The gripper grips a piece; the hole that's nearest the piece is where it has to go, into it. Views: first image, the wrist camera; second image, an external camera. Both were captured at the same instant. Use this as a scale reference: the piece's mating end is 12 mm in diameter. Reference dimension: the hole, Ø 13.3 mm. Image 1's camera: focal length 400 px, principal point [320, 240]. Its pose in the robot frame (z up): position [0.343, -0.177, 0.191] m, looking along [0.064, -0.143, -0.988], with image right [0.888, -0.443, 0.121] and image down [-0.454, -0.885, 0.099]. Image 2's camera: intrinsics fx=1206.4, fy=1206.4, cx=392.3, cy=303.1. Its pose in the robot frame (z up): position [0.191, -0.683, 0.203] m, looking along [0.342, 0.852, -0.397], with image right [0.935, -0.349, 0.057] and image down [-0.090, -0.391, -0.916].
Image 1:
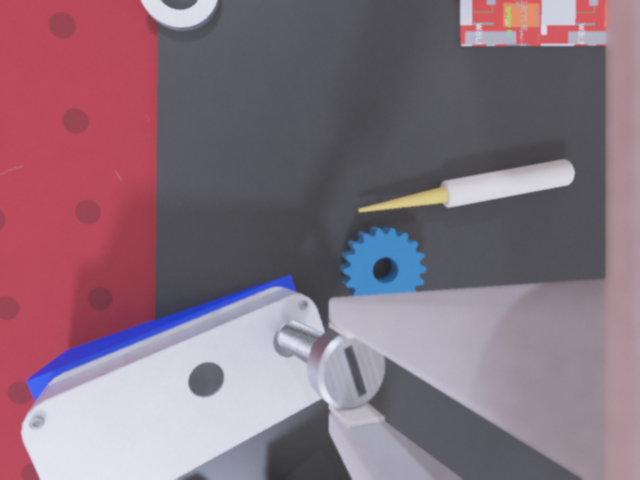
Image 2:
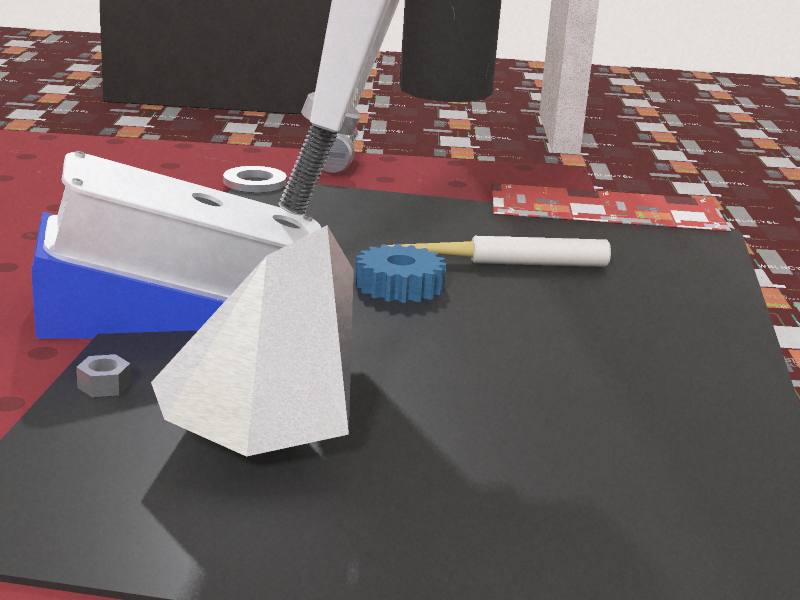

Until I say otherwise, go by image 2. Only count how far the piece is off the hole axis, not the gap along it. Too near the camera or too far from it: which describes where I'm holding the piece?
Too far from it.
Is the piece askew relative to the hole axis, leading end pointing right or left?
left
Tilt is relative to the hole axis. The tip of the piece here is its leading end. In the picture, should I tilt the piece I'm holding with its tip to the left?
No
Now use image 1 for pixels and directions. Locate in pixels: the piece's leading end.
[291, 334]
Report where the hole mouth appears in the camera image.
[289, 340]
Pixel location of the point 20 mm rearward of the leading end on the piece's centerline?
[312, 347]
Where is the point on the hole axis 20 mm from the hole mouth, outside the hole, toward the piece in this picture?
[306, 354]
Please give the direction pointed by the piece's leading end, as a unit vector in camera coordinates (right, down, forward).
[-0.45, -0.01, 0.89]
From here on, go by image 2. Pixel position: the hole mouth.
[287, 221]
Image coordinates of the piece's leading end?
[291, 209]
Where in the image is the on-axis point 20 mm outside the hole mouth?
[303, 177]
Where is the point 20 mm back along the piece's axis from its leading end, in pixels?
[309, 165]
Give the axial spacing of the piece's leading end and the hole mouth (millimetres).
4 mm
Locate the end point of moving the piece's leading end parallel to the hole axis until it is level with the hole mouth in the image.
[287, 219]
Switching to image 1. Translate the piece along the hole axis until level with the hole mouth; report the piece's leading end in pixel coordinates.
[287, 332]
